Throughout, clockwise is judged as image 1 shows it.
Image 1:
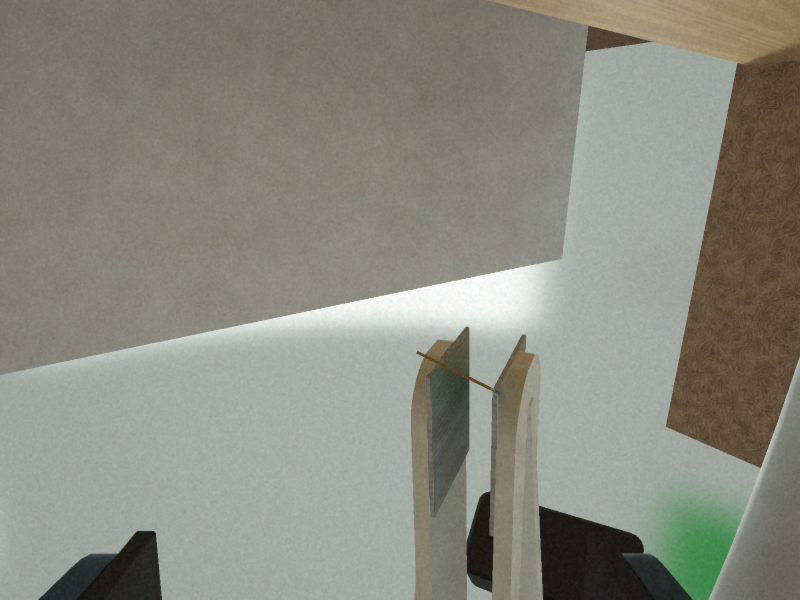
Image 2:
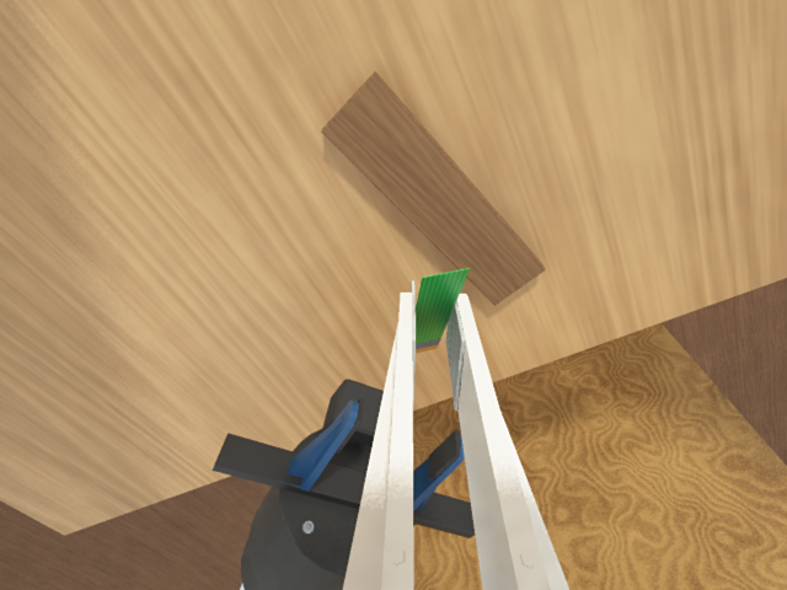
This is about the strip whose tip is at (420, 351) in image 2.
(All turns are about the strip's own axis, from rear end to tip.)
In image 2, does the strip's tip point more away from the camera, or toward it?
away
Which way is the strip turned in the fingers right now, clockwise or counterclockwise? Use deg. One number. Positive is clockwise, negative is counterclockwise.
15.8
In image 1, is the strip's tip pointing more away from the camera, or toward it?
toward
